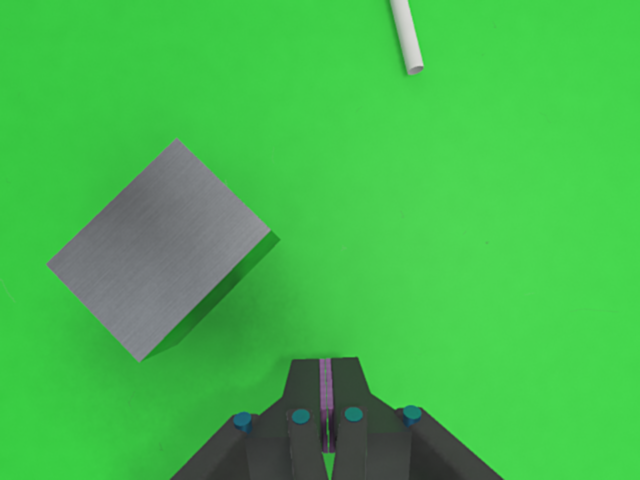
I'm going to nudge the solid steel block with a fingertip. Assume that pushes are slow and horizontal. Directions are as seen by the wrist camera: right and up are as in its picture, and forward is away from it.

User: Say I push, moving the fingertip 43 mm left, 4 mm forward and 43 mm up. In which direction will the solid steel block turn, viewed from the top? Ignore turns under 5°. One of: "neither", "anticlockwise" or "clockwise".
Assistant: anticlockwise
